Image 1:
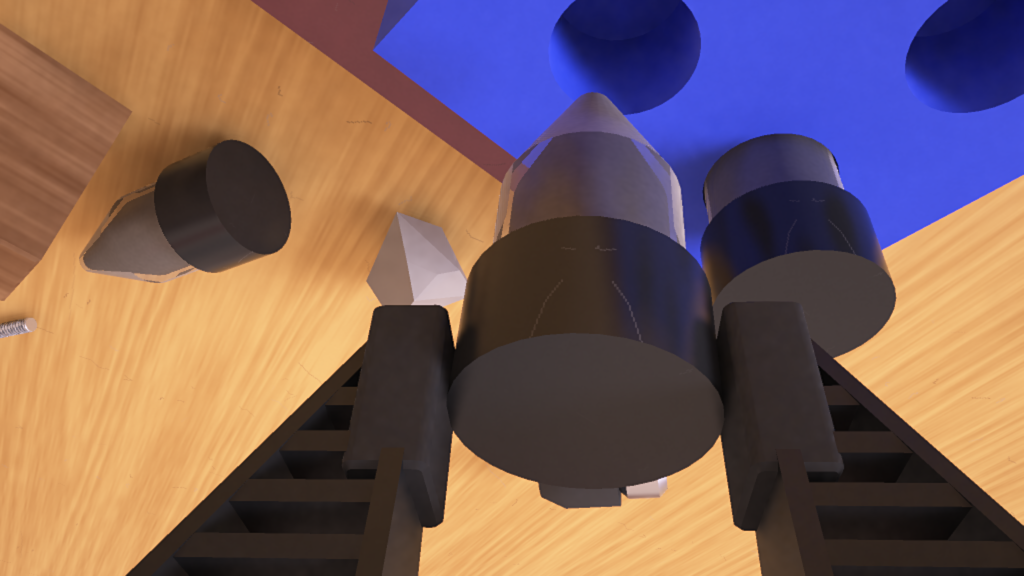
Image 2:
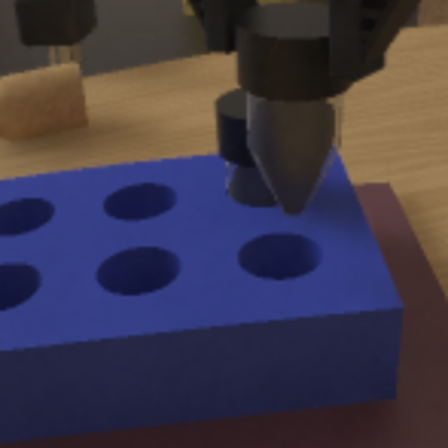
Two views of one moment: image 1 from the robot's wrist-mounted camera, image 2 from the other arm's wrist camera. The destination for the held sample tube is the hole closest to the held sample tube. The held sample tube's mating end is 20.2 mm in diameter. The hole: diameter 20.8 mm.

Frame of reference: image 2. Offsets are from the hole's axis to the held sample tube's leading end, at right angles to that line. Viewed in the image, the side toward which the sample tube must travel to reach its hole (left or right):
Left
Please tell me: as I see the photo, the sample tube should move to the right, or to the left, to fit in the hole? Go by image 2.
To the left
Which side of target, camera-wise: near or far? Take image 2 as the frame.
Near.
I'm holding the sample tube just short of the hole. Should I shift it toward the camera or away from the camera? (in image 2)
I should shift it away from the camera.
